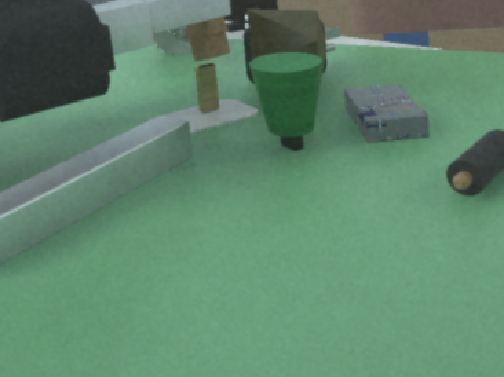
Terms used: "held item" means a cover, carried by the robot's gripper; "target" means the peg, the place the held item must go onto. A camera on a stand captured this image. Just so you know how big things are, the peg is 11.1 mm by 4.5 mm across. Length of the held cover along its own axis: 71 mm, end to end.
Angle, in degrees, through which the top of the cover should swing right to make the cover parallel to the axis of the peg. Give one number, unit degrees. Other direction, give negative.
+6

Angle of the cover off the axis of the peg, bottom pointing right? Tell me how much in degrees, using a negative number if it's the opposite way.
+6

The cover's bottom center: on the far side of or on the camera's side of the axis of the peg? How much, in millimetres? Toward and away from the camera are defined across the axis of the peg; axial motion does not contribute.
Unclear from this view: somewhere between 6.0 mm to the camera's side and 7.0 mm to the far side. A closer look or another angle would help.

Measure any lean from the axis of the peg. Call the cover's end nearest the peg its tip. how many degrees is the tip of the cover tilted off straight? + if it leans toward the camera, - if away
+10°

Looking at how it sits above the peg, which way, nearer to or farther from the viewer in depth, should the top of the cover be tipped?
Toward the viewer
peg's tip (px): (204, 63)
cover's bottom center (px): (212, 57)
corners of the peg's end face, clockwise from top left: (196, 65), (210, 61), (212, 62), (198, 66)
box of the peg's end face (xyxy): [196, 61, 212, 66]
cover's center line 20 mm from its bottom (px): (205, 22)
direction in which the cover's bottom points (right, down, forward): [0.21, 0.98, 0.02]
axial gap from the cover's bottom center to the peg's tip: 4.2 mm
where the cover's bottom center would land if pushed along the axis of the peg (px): (213, 64)
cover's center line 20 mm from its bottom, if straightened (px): (208, 22)
